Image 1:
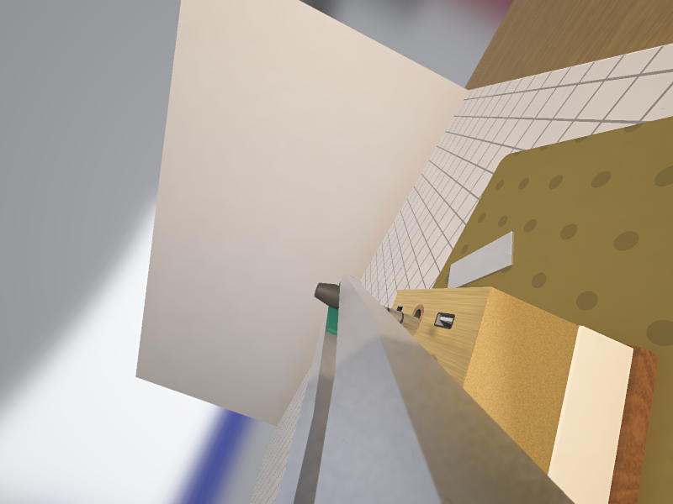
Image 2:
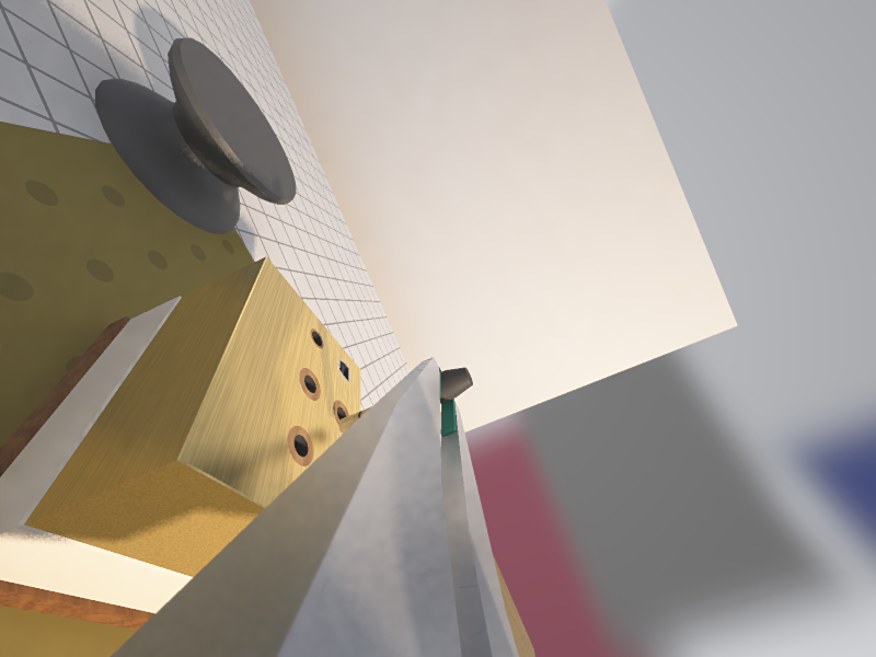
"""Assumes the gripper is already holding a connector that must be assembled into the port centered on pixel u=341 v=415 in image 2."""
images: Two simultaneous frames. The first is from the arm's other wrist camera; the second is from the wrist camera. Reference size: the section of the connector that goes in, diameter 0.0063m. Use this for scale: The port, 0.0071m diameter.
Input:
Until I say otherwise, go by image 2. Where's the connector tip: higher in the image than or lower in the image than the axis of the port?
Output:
Lower
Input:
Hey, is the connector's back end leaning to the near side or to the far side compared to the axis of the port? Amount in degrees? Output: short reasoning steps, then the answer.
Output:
If it were straight, the connector would be seen about 64° from end-on
It's seen about 60° from end-on
Its back end leans 64 - 60 = 4° to the near side, so its tip points to the far side
Final answer: Near side, 4°
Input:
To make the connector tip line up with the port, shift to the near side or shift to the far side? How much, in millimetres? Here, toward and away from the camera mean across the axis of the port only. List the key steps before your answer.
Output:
Image 2: tip at [342, 428], port at [341, 415]
Image 1: tip at [417, 324], port at [417, 315]
Let g be the gap along the axis, d the offset away from image 2's camera, and s the offset downward in image 2
s ≈ 4.5 mm
In image 2 it looks -1.4 mm out along the axis: 0.9 g + 0.43 d - 0.01 s = -1.4
In image 1 it looks 4.0 mm across the axis (down is positive): -0.66 d - 0.75 s = 4.0
Solving: g = 3.8 mm, d = -11.2 mm
Final answer: Far side, 11.2 mm
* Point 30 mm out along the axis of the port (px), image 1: [365, 293]
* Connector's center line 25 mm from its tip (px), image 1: [369, 308]
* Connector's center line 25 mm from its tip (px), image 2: [401, 403]
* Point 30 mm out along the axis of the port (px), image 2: [409, 387]
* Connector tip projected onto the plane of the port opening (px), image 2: [333, 431]
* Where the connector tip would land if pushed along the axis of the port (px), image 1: [424, 327]
